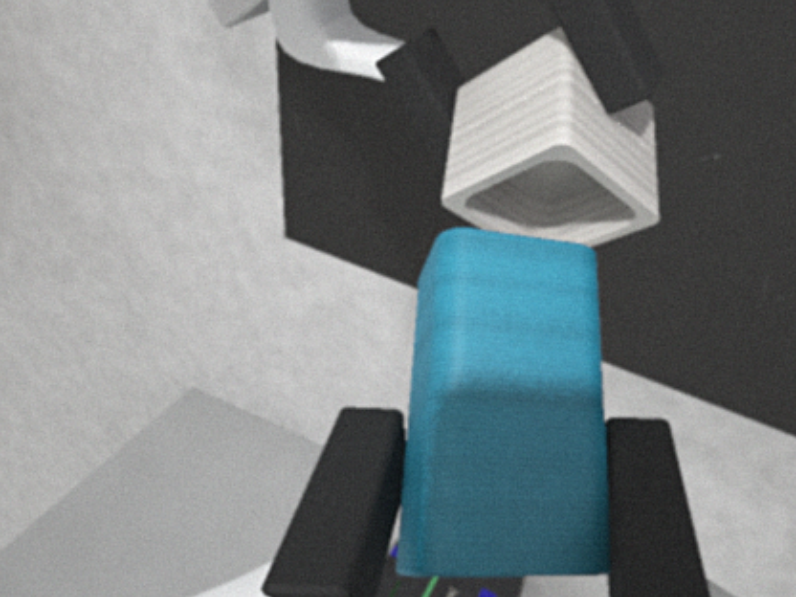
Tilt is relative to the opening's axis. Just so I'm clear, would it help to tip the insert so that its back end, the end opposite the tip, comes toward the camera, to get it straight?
Yes
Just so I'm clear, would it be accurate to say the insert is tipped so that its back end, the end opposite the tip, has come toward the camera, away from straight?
No
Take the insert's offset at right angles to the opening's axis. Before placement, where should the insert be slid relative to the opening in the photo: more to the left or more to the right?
It should be slid more to the right.
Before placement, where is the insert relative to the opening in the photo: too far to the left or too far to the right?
It's too far to the left.
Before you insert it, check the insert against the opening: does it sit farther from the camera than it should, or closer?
Closer
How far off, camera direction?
10.9 mm too close to the camera.
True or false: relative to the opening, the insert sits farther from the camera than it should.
False
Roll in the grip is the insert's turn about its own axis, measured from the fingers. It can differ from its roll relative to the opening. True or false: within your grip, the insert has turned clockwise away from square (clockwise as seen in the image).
True
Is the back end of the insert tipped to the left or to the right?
right
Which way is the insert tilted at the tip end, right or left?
Left
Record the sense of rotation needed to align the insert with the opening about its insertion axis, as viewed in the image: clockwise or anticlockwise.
clockwise
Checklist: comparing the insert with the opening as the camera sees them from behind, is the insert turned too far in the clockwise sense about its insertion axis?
No
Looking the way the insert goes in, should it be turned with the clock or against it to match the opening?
With it
